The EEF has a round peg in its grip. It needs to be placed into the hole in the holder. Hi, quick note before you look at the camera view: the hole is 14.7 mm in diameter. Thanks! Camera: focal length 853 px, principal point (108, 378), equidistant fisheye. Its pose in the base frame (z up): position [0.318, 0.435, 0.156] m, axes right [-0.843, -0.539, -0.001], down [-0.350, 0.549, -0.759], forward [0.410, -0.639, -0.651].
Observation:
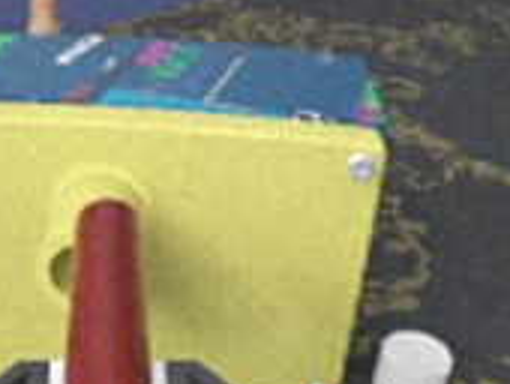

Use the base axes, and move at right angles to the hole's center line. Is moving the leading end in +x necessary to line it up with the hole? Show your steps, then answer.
Move right ≈ -2.2 mm, along [-0.88, -0.41, -0.24]
Move away from the camera ≈ 20.2 mm, along [0.22, 0.10, -0.97]
x: -2.2 × -0.88 + 20.2 × 0.22 = 6.4 mm
=> yes
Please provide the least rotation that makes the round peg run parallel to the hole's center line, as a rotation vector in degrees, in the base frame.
[-1, 0, -8]
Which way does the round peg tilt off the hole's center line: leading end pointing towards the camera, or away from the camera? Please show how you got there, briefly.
Leading end at (108, 228)
30 mm back along its center line: (108, 324)
If it were straight, that would be at (81, 327)
The difference has a component of 8.1 px towards the camera
At about 5.14 px/mm, that's 8.1 / 5.14 = 1.6 mm
Its tail end leans asin(1.6 / 30) = 3° that way, so its leading end points away from the camera
=> away
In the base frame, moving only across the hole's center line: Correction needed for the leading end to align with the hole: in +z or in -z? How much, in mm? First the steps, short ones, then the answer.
Move right ≈ -2.2 mm, along [-0.88, -0.41, -0.24]
Move away from the camera ≈ 20.2 mm, along [0.22, 0.10, -0.97]
z: -2.2 × -0.24 + 20.2 × -0.97 = -19.1 mm
=> -z, 19.1 mm
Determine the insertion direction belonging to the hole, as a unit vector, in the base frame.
[0.42, -0.91, 0.00]
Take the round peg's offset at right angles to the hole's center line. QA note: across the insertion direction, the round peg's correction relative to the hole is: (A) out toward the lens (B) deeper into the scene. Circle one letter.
B
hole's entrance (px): (83, 274)
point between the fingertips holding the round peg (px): (107, 370)
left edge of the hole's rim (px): (49, 264)
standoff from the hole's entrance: 12.9 mm
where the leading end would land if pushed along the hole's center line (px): (117, 195)
